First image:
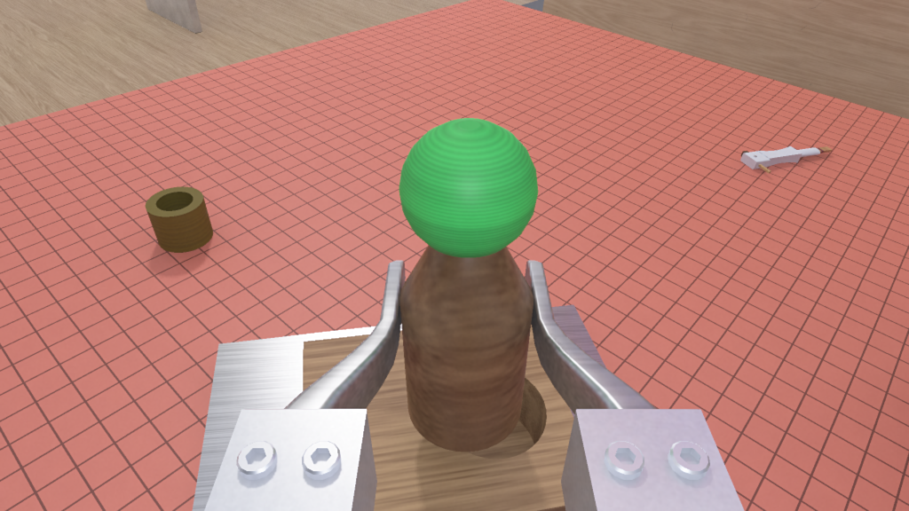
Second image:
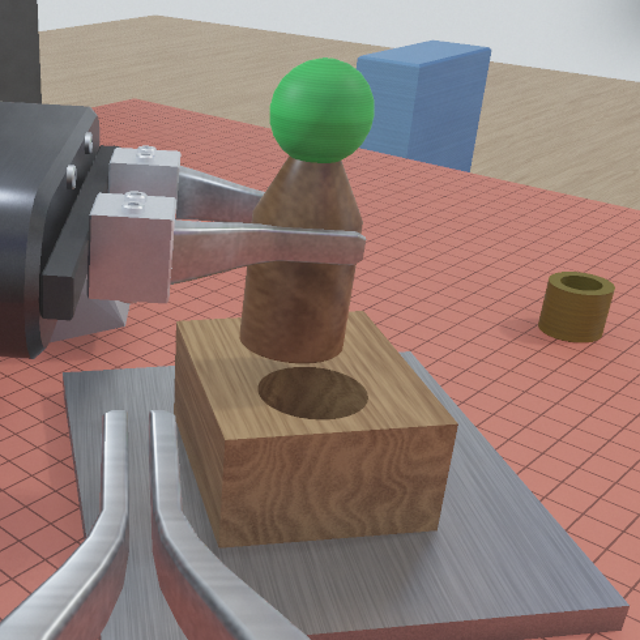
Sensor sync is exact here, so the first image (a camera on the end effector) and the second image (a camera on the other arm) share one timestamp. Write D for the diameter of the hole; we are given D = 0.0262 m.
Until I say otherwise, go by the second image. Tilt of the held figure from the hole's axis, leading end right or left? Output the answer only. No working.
left
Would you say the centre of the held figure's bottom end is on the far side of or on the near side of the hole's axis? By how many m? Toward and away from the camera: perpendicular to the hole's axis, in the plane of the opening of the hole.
0.0064 m to the far side
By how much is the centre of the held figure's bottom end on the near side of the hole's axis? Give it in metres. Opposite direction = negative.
-0.0064
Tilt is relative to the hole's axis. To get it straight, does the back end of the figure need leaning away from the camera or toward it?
Toward the camera
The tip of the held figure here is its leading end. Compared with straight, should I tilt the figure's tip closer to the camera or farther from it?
Farther from the camera.
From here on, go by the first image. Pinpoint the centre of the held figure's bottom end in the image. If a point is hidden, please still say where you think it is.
(464, 403)
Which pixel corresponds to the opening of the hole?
(491, 408)
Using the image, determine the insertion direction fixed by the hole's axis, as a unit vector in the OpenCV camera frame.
[-0.05, 0.77, 0.63]
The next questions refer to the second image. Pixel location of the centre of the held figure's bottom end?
(290, 342)
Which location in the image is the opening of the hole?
(312, 391)
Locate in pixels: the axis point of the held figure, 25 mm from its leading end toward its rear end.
(303, 243)
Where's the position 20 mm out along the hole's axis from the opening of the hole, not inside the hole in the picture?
(320, 315)
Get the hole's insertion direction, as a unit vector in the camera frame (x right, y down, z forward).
[0.01, 0.87, 0.49]
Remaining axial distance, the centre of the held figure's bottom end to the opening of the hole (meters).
0.0094 m
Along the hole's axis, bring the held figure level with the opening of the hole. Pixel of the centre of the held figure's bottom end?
(287, 377)
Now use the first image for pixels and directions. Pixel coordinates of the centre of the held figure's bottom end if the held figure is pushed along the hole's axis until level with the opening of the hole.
(461, 427)
